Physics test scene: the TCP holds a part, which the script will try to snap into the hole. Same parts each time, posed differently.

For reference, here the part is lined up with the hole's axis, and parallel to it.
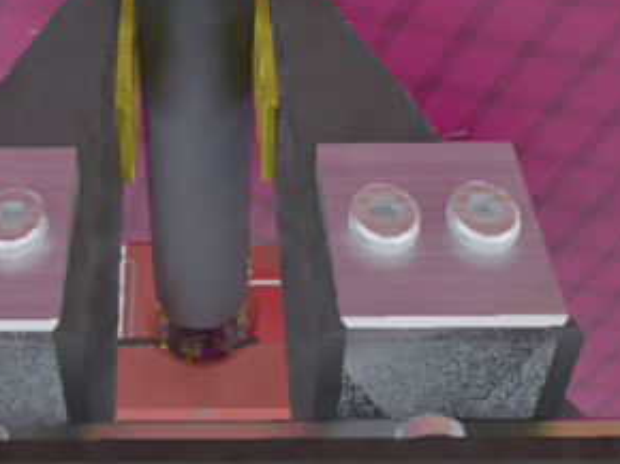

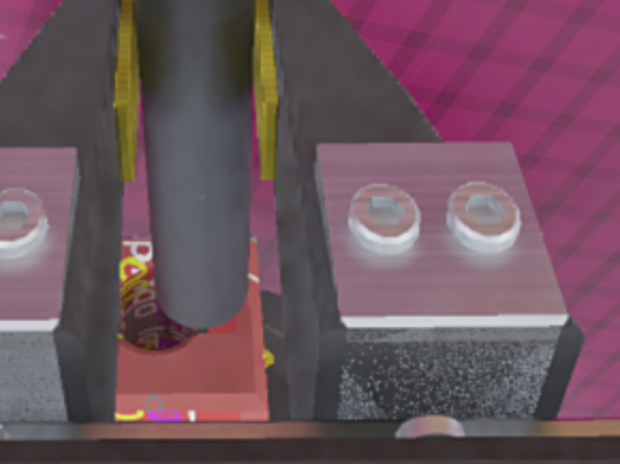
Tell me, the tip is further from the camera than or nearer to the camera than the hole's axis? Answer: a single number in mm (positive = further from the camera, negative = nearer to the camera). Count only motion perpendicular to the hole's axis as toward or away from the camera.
-6.0
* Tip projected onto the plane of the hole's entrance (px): (202, 333)

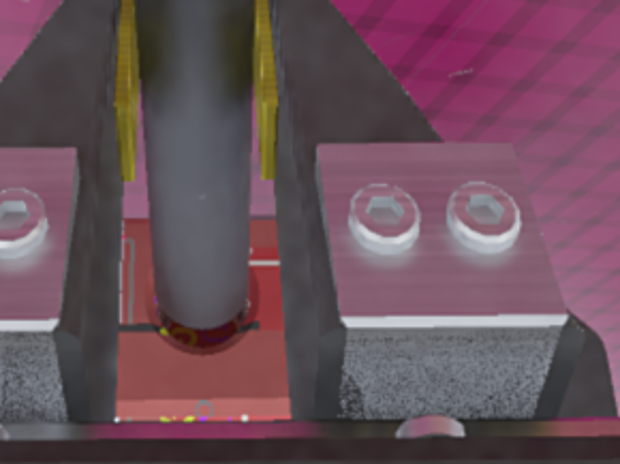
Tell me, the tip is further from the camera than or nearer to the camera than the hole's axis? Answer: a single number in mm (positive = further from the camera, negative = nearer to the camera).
0.0
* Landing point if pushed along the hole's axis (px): (202, 294)

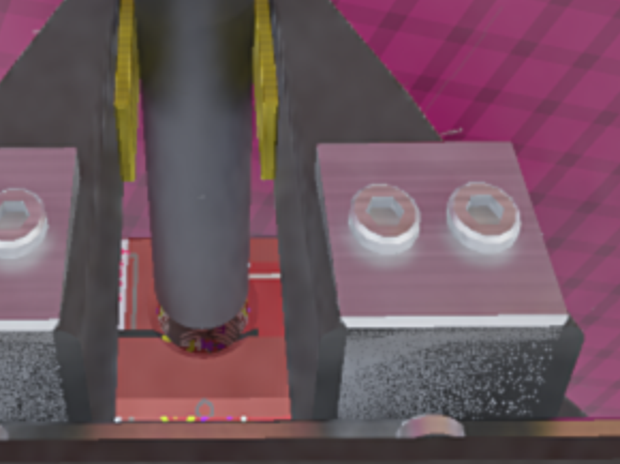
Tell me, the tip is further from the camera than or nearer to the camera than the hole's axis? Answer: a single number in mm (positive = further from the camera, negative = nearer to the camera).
-3.0
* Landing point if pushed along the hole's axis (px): (202, 321)

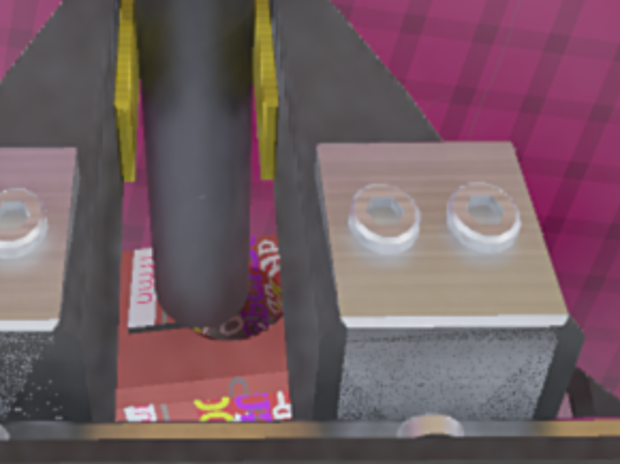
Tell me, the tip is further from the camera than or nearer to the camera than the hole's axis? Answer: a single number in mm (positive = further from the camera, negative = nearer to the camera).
-1.6
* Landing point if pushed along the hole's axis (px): (206, 308)

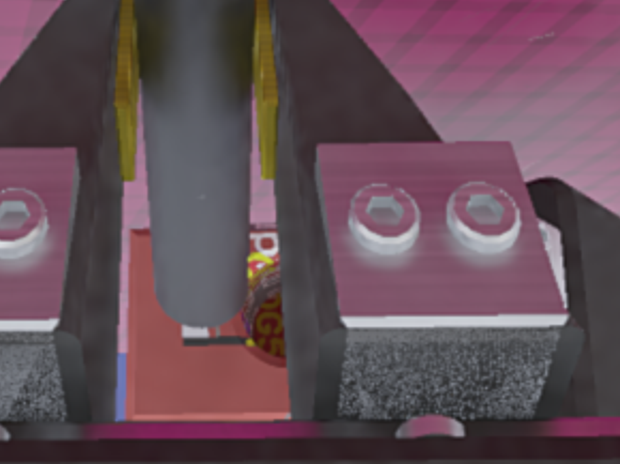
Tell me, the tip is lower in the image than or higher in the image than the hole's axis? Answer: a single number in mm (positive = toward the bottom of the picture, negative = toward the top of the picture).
-0.8
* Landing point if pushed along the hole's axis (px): (210, 302)

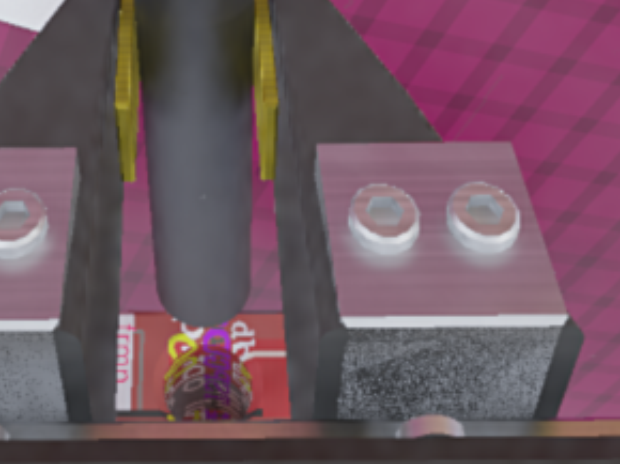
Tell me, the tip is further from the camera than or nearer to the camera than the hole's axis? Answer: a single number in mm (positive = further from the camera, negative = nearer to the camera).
2.9
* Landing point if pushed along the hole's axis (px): (205, 364)

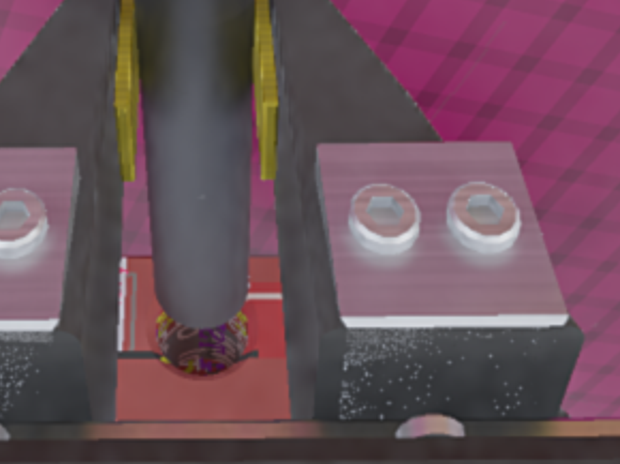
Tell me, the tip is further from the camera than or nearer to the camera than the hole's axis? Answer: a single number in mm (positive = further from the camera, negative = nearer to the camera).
0.1
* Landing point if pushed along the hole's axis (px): (202, 323)
